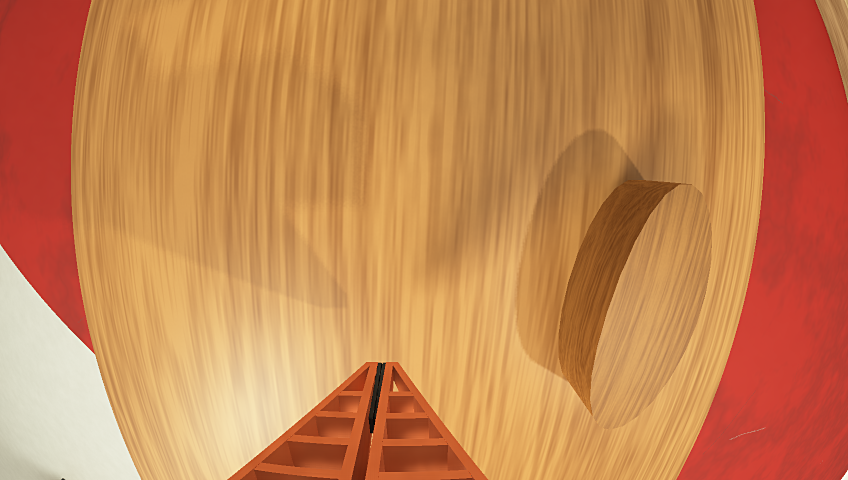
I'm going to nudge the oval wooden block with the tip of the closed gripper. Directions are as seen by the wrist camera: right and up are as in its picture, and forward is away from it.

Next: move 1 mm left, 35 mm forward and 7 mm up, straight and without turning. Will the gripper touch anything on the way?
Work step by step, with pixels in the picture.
Path of the gripper's tip: (382, 369) to (389, 320)
Height above the table: 25 mm to -10 mm
After 25 mm, a finger hits the table at (390, 326).
Answer: Yes
